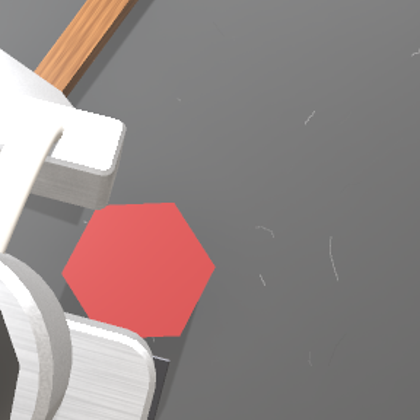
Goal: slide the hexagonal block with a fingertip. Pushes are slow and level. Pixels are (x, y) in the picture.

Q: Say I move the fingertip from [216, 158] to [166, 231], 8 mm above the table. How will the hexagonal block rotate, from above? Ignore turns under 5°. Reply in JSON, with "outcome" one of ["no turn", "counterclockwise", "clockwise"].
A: {"outcome": "no turn"}
